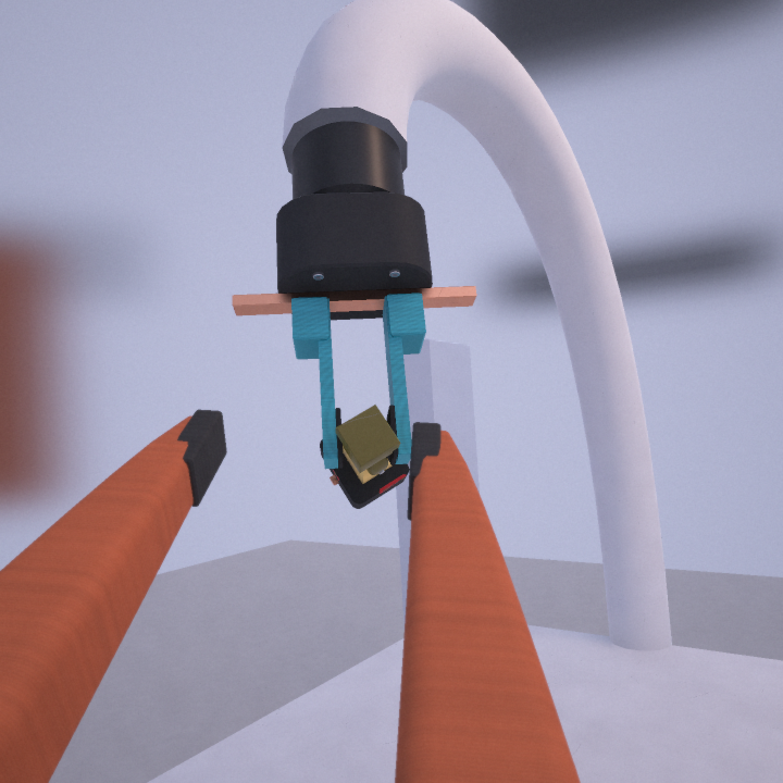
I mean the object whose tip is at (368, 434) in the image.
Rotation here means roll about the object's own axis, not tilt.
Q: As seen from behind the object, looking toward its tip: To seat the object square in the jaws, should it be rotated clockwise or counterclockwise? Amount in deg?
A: Counterclockwise, 28.2°
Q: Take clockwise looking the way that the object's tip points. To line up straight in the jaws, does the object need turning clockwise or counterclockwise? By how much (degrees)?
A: Counterclockwise, 28.2°
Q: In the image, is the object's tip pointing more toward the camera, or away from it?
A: Toward
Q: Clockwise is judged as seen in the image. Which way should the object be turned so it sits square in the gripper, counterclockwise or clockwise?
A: Clockwise
